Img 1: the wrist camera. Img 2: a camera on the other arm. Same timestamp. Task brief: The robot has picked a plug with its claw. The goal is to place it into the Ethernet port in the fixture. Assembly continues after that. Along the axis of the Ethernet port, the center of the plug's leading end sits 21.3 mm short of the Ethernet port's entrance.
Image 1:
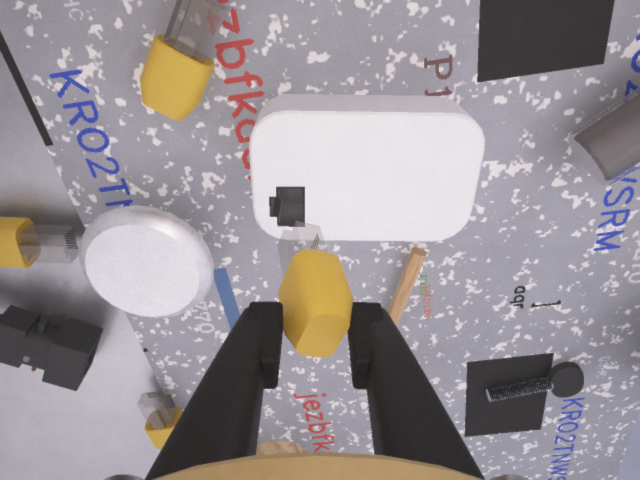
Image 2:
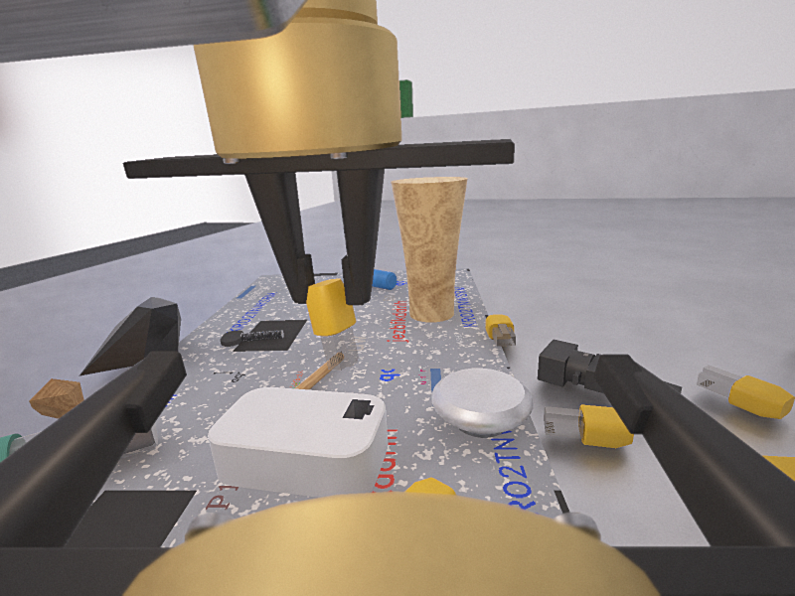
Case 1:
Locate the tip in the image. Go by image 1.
(300, 240)
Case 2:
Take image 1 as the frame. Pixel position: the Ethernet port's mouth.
(290, 207)
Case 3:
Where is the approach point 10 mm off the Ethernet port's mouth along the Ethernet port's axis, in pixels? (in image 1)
(289, 223)
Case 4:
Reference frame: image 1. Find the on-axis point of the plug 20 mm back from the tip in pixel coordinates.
(312, 291)
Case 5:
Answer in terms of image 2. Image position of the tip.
(344, 364)
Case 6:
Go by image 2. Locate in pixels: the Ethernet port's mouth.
(357, 409)
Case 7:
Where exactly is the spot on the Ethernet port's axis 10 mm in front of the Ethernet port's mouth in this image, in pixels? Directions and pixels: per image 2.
(355, 388)
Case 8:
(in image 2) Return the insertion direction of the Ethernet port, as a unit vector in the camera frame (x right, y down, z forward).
[0.05, 0.94, 0.33]
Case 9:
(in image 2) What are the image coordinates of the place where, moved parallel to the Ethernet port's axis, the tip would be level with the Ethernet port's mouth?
(348, 409)
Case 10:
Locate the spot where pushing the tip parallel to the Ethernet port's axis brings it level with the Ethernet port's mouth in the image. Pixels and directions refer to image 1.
(302, 204)
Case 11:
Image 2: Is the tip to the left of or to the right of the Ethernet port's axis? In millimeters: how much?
left, 3.6 mm
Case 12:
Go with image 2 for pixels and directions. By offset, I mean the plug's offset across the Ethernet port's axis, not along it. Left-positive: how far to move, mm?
-3.6 mm
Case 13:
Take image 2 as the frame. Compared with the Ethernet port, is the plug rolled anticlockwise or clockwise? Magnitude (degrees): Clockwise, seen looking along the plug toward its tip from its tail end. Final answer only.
clockwise, 20°
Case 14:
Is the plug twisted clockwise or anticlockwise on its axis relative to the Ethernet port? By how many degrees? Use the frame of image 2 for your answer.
clockwise, 20°
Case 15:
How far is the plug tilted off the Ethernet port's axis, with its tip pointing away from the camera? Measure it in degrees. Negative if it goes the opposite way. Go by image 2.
-8
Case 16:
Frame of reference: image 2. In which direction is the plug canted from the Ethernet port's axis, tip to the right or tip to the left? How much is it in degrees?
right, 7°
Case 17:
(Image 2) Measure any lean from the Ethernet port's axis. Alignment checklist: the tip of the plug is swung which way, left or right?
right
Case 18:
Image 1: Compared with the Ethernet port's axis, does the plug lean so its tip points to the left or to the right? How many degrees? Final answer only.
left, 10°
